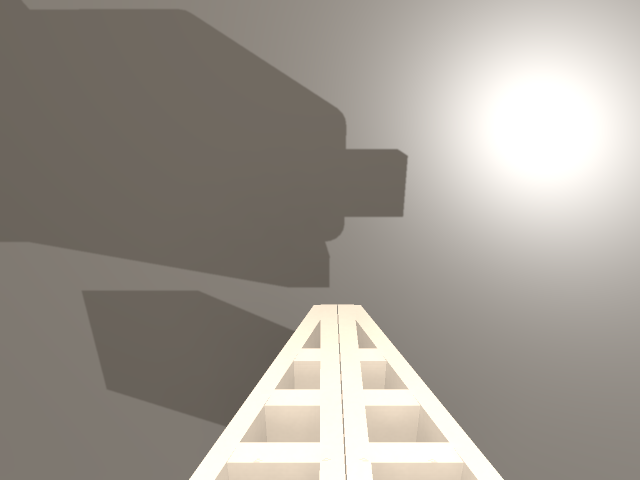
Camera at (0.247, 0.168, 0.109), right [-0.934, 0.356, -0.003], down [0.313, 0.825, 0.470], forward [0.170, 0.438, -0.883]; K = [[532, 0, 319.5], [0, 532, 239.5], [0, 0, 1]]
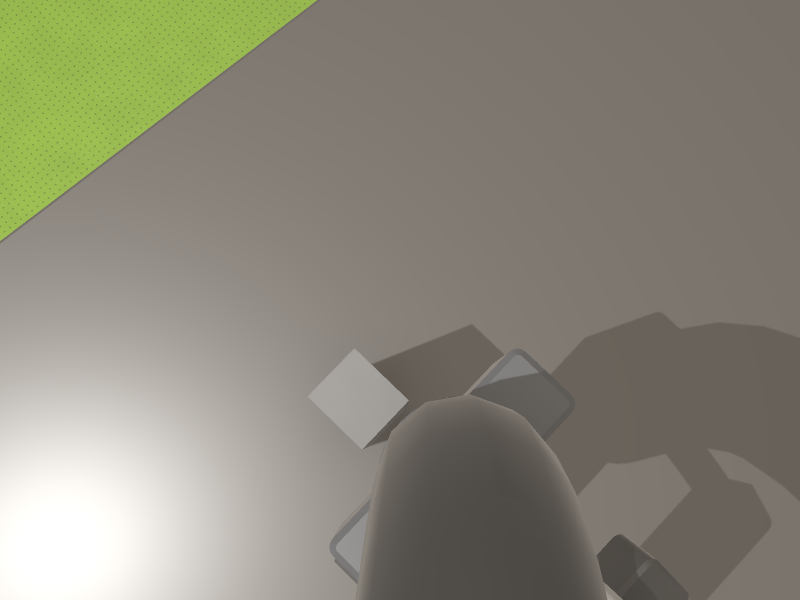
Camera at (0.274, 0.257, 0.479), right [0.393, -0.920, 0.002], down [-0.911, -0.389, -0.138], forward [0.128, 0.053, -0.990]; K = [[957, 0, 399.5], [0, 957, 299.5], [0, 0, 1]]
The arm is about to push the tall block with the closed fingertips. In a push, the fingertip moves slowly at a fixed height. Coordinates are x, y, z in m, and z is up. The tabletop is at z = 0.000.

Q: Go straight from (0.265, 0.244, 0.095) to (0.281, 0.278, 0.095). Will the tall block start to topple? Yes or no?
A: Yes
